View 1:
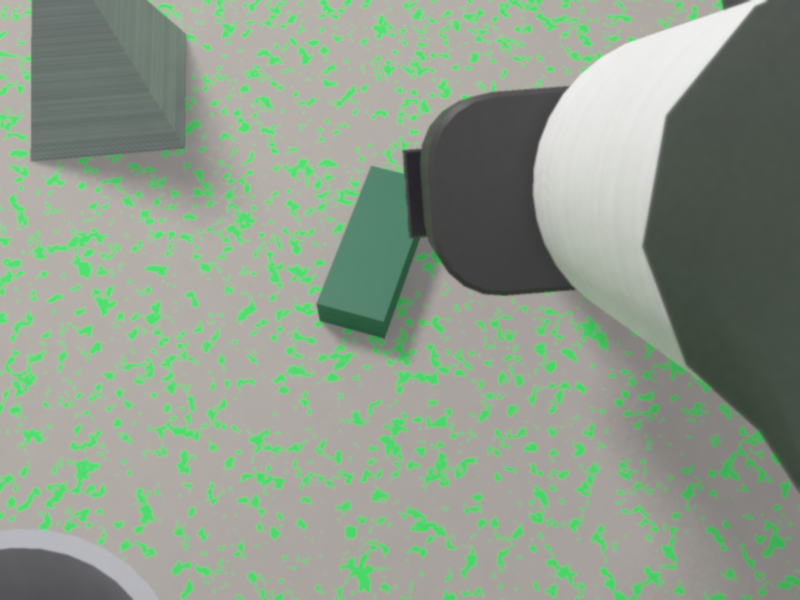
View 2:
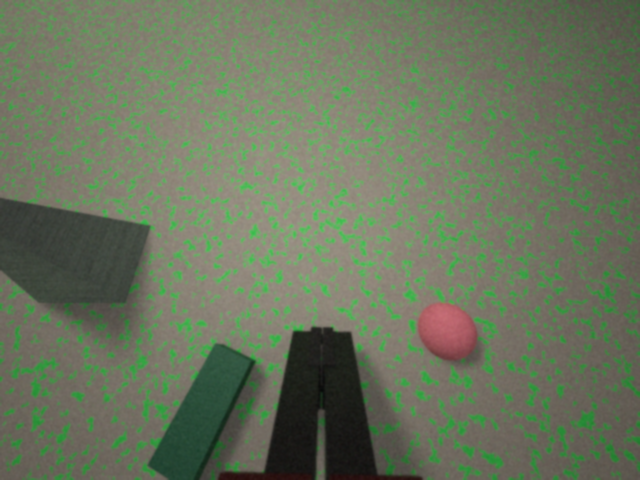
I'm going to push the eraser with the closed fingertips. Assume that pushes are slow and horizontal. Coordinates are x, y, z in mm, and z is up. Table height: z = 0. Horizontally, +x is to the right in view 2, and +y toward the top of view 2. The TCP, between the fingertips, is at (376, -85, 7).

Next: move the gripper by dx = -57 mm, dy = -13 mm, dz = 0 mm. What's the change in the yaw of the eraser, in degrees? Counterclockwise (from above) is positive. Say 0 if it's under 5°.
44
